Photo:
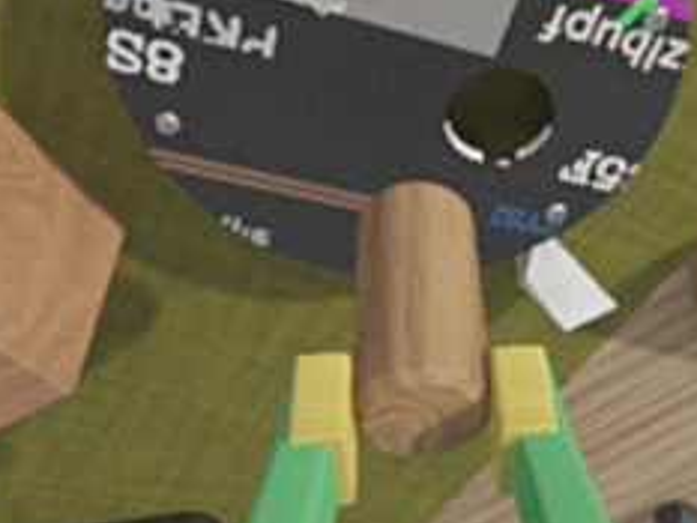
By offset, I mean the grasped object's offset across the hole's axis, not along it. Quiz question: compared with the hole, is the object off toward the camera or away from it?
Away from it

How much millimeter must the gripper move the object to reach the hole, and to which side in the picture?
20.4 mm to the right

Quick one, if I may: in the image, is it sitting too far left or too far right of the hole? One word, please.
left

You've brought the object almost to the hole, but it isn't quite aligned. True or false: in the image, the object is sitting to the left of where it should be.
True
